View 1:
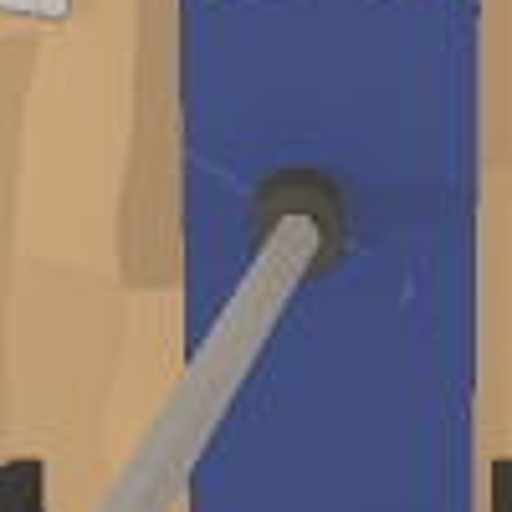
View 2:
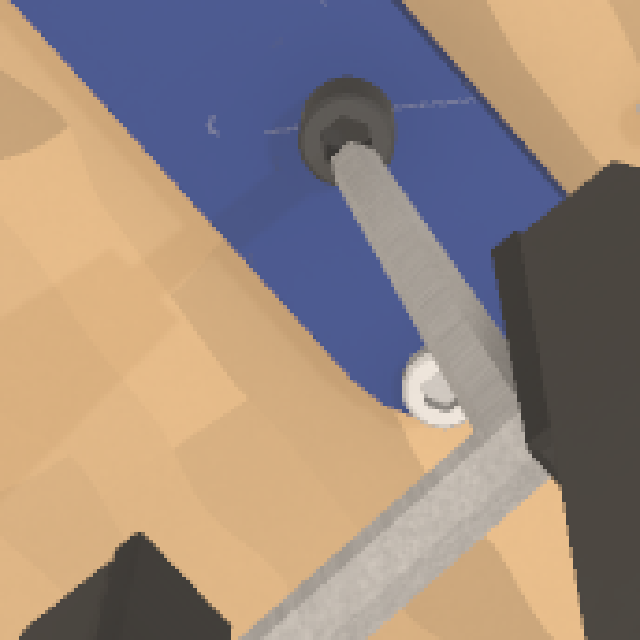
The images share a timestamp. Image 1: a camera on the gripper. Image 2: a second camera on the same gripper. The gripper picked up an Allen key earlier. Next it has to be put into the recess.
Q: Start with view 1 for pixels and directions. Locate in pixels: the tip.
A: [296, 235]

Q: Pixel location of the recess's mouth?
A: [297, 235]

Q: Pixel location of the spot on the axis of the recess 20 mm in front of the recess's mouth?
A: [292, 336]

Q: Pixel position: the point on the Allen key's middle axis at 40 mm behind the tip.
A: [163, 459]

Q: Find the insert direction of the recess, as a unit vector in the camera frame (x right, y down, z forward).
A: [-0.01, -0.26, 0.97]

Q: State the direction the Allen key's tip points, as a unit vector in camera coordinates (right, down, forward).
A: [0.16, -0.24, 0.96]

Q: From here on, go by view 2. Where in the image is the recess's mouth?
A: [346, 142]

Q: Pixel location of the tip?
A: [354, 165]

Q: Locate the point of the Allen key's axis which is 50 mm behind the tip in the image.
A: [474, 358]

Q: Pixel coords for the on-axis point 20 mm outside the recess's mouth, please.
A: [340, 229]

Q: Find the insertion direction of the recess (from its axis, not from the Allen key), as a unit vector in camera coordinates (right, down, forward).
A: [0.02, -0.22, 0.98]

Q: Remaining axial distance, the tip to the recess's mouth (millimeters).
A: 3.1 mm

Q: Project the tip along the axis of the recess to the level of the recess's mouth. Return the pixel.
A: [355, 153]

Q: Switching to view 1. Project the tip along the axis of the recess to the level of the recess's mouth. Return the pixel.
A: [297, 222]

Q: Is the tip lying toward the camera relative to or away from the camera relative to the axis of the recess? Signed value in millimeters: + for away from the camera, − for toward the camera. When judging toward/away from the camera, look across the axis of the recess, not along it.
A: -1.0

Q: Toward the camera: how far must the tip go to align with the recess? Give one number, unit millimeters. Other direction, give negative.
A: -1.0

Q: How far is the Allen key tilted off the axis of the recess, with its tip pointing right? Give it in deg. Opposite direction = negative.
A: +9.9

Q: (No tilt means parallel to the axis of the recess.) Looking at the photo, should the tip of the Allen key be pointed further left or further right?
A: It should be pointed further left.
